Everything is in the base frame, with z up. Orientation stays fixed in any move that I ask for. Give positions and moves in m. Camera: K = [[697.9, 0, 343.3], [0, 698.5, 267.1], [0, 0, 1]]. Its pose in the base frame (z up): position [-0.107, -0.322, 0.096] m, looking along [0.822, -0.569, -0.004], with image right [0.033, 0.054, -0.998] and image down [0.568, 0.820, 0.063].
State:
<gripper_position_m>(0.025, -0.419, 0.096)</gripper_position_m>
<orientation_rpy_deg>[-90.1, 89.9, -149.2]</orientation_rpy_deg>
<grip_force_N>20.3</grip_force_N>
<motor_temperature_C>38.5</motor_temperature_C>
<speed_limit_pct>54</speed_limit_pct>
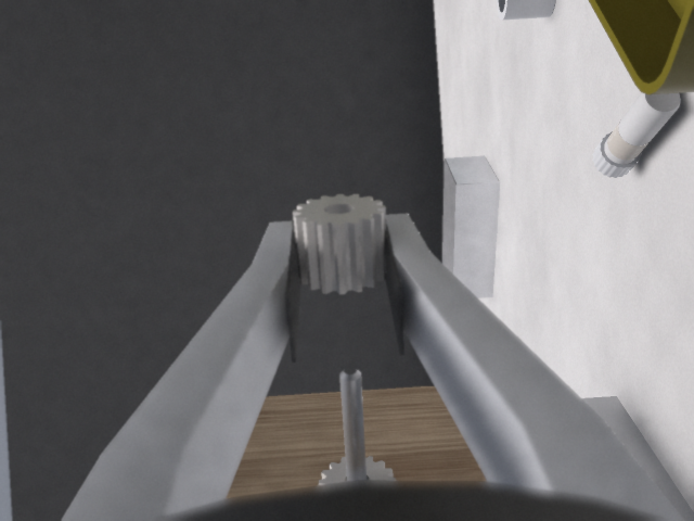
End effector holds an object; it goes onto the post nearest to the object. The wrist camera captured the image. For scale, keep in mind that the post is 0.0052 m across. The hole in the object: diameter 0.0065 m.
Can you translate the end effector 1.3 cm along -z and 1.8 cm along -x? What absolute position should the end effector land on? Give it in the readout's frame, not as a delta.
(0.007, -0.419, 0.083)
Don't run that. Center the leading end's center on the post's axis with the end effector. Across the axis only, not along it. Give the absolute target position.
(0.025, -0.419, 0.096)
